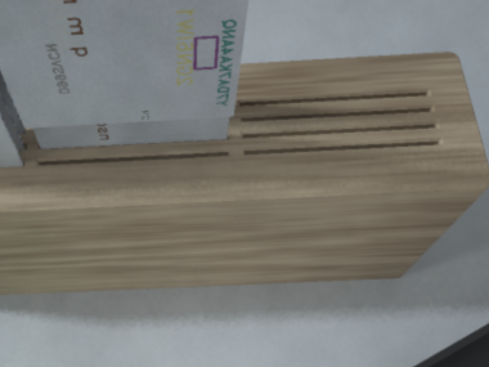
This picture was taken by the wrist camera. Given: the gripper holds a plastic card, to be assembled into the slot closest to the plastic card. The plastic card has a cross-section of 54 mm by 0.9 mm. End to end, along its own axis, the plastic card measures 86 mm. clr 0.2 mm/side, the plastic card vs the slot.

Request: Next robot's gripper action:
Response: It's lined up and straight, so guide it straight in.
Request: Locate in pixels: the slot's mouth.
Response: [133, 157]
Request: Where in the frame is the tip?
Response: [128, 121]
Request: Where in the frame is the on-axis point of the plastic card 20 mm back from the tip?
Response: [119, 62]
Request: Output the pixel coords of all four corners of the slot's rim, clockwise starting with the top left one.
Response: [42, 160], [225, 150], [225, 154], [41, 164]
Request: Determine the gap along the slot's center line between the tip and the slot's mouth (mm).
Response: 15.3
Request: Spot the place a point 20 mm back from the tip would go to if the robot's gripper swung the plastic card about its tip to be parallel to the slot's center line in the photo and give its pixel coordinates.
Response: [120, 62]
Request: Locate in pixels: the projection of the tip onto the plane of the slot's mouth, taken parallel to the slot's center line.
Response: [133, 157]
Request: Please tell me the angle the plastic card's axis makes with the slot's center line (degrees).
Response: 0
